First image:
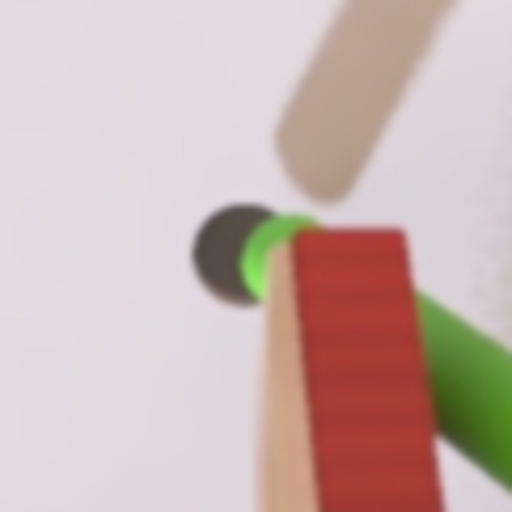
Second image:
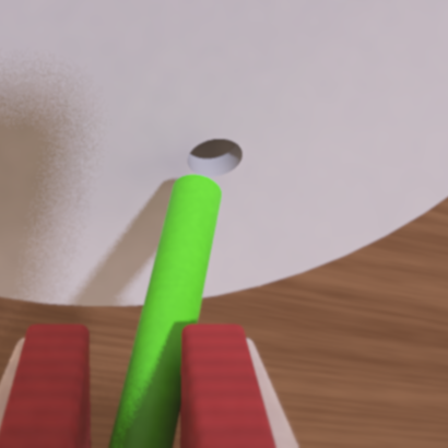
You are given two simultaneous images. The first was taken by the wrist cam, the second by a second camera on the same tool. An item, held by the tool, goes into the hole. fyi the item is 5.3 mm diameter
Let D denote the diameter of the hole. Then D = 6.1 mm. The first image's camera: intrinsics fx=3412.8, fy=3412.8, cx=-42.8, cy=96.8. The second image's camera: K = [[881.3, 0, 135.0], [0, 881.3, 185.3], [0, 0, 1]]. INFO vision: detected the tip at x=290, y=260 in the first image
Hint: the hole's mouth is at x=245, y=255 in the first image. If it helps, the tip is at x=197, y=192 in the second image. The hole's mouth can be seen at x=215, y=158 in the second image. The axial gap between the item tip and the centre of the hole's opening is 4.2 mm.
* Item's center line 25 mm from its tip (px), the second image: x=151, y=397
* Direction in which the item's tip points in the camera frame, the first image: [-0.21, -0.17, 0.96]
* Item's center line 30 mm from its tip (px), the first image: x=484, y=401
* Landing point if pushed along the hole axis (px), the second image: x=191, y=163
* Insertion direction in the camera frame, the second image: [-0.10, -0.75, 0.66]

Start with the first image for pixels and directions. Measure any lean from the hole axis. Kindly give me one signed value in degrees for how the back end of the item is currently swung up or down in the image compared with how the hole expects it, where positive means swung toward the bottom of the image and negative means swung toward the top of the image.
+2°

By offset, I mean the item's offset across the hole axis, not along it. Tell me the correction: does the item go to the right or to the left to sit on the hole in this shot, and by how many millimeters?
To the left, 2.5 millimeters

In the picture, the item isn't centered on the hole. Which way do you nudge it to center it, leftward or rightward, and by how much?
Leftward, 2.5 mm
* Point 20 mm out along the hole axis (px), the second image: x=247, y=312
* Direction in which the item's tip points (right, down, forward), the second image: [0.21, -0.72, 0.67]

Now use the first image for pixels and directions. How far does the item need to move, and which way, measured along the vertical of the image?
0.6 mm toward the bottom
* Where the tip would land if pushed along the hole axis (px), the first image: x=290, y=245
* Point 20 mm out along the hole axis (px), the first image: x=240, y=331

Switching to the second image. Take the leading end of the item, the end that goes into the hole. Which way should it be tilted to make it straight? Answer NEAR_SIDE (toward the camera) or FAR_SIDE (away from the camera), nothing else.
NEAR_SIDE

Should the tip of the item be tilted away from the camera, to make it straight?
No

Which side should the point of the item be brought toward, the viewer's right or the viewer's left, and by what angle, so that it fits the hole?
The viewer's left, 17°

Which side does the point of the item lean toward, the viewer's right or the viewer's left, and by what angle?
The viewer's right, 17°
